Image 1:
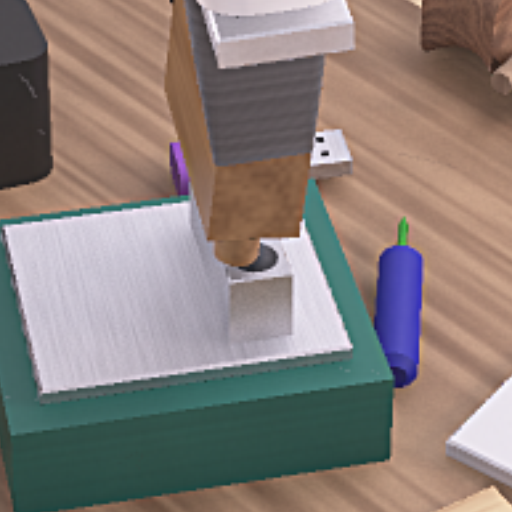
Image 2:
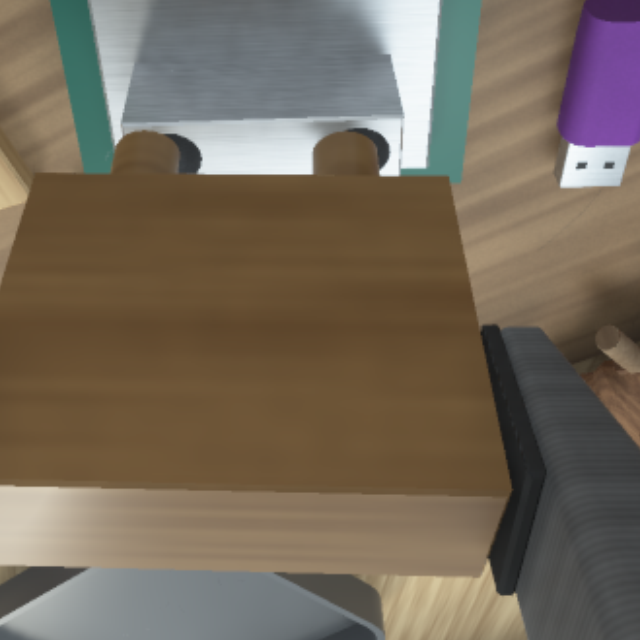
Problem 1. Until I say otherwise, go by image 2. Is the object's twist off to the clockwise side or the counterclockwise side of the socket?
clockwise
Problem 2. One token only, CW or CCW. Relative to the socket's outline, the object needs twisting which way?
CCW
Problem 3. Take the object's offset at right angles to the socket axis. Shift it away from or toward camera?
Away
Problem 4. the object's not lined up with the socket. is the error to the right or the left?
to the left
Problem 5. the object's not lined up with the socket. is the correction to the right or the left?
to the right
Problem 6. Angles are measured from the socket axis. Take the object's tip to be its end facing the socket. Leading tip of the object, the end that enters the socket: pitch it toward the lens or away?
Away
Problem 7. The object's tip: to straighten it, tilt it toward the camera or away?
Away, by 6°.
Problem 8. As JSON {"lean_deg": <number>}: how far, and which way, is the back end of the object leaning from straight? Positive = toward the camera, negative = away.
{"lean_deg": -6}
